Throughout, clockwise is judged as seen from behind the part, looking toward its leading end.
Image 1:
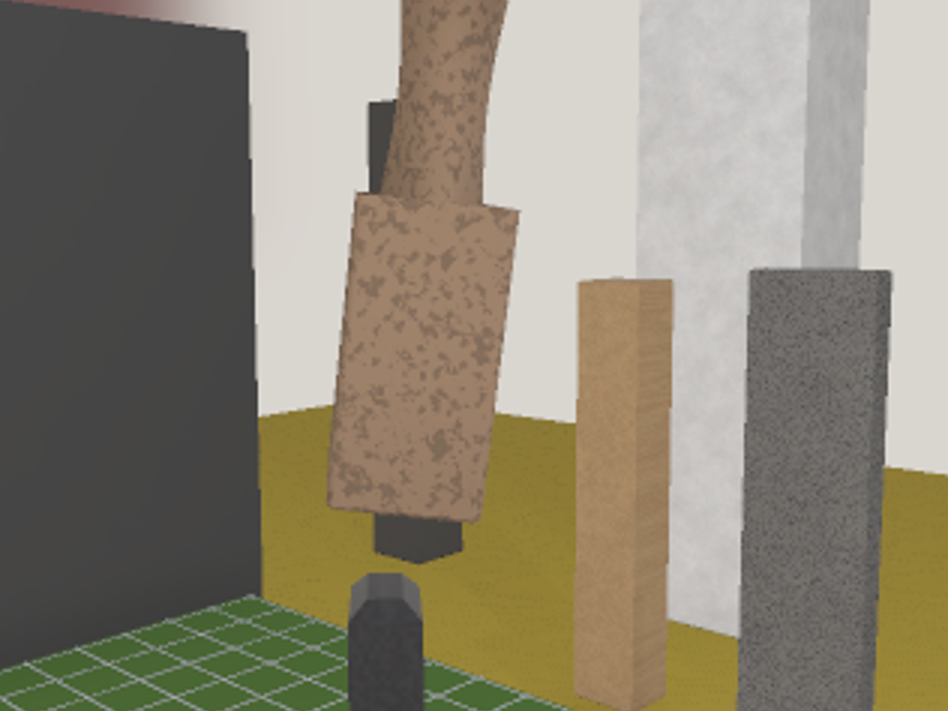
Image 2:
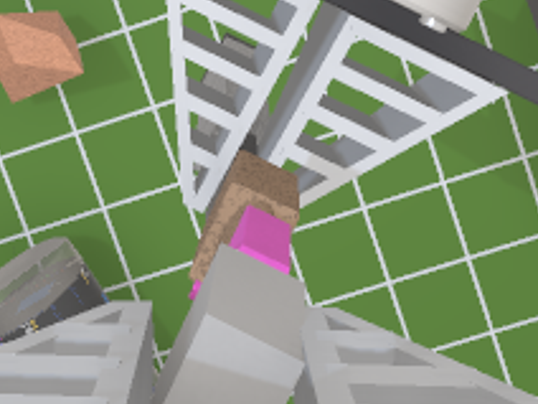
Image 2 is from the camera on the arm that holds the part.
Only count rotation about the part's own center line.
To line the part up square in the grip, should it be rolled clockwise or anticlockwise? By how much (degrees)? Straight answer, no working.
Anticlockwise, 24.0 degrees

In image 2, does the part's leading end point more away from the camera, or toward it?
Away
